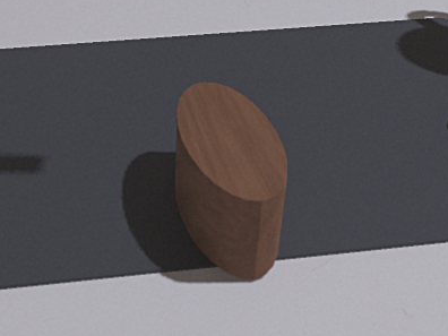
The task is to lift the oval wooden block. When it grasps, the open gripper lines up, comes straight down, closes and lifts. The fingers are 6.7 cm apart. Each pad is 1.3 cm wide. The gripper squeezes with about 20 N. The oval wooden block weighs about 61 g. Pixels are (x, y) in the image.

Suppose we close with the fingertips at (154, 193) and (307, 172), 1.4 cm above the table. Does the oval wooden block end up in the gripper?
Yes.
